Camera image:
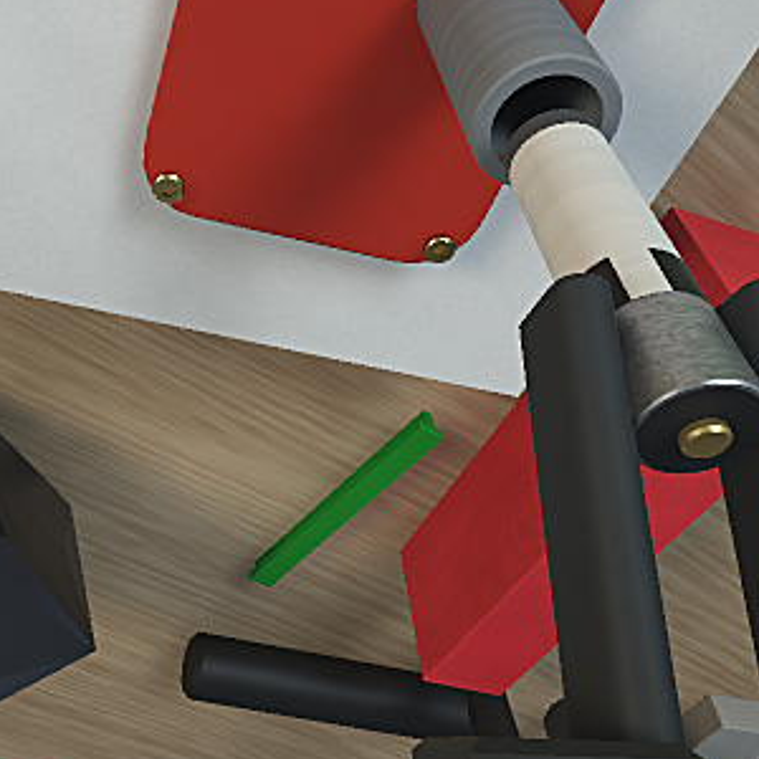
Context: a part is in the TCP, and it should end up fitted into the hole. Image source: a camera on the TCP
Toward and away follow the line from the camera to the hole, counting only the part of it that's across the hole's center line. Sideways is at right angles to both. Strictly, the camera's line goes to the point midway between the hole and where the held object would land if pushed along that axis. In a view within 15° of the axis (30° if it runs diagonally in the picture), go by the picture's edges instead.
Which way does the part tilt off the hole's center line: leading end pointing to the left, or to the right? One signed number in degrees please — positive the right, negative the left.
0

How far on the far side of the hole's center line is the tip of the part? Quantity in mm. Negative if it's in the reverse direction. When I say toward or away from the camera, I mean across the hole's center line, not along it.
1.3

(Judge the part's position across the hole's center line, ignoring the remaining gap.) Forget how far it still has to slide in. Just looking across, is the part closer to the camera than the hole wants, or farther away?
farther away
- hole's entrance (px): [546, 125]
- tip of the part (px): [550, 150]
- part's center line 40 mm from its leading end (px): [682, 396]
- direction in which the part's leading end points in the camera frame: [0.04, -0.67, 0.74]
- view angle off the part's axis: 34°
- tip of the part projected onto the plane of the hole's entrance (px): [543, 138]
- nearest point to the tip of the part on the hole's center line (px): [553, 138]
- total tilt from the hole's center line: 0°
